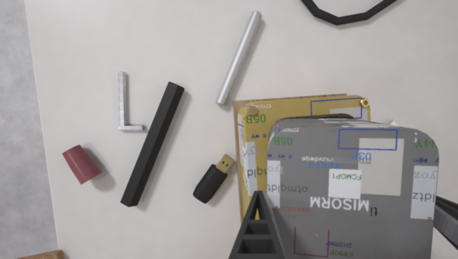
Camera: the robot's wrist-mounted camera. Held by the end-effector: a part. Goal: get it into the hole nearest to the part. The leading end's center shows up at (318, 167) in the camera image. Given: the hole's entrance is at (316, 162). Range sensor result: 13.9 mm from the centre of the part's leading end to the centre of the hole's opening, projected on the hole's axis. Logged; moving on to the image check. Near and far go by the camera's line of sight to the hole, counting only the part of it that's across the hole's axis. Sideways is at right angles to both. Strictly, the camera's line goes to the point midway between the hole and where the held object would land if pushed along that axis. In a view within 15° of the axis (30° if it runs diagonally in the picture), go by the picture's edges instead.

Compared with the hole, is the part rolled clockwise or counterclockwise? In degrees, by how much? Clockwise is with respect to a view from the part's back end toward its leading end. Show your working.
Across its leading end, its midline runs from (269, 165) to (372, 169)
Matched to the hole, that would run from (269, 167) to (372, 166)
So it's rolled about 3° clockwise
Answer: 3° clockwise
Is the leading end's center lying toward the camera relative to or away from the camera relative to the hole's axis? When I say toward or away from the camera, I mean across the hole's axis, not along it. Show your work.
Leading end at (318, 167), hole at (316, 162)
Gap along the axis ≈ 13.9 mm
Pushed straight in, it lands at (307, 161)
Its miss has a component of 7.7 px toward the camera
Scale that way ≈ 1.44 px/mm
Offset = 7.7 / 1.44 = 5.3 mm
Answer: Toward
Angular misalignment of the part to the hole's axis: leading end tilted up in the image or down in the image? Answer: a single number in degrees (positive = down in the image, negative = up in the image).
-8
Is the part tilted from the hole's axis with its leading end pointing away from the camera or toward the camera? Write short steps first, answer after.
Leading end at (318, 167)
50 mm back along its center line: (344, 202)
If it were straight, that would be at (384, 201)
The difference has a component of 30.1 px toward the camera
At about 2.41 px/mm, that's 30.1 / 2.41 = 12.5 mm
Its back end leans asin(12.5 / 50) = 14° that way, so its leading end points away from the camera
Answer: Away
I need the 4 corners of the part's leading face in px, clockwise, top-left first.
(269, 118), (374, 118), (369, 217), (268, 209)
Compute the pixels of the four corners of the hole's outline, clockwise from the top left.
(267, 118), (359, 111), (361, 203), (272, 213)
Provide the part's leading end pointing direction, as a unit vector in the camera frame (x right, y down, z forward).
[0.19, -0.10, 0.98]
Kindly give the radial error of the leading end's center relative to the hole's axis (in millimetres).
5.7
